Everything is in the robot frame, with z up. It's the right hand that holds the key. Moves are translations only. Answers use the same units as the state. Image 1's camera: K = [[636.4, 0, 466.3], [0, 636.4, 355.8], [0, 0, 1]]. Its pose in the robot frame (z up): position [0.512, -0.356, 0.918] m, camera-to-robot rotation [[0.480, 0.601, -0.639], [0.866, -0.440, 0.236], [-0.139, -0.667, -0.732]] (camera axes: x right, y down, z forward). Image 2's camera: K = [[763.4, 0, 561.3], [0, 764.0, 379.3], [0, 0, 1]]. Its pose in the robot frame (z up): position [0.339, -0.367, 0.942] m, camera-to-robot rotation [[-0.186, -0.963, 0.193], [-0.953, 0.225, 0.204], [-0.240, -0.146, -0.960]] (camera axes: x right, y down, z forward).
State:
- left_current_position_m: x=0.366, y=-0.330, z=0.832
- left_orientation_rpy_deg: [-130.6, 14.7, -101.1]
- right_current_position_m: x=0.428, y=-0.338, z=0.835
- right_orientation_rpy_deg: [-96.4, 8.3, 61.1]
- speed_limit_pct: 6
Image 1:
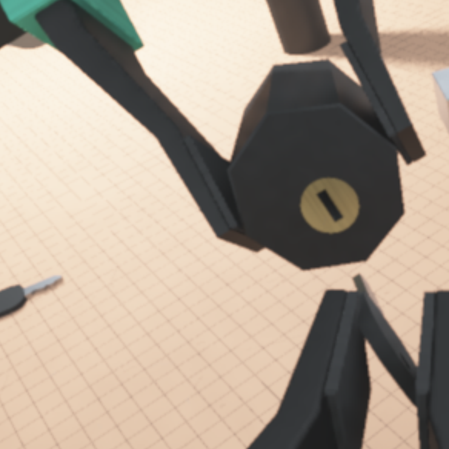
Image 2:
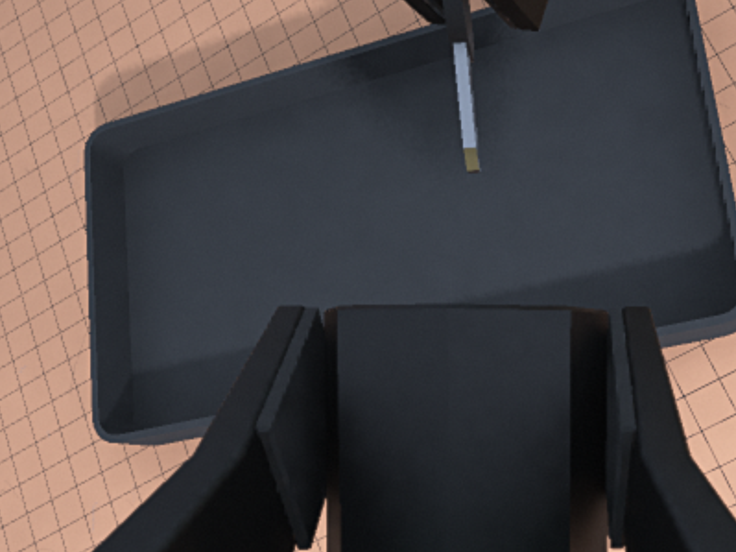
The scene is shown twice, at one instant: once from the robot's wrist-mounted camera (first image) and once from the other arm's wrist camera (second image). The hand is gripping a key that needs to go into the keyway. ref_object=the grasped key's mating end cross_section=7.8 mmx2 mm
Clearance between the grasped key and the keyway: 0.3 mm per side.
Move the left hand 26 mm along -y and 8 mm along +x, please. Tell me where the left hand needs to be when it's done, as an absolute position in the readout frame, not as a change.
x=0.374, y=-0.356, z=0.832
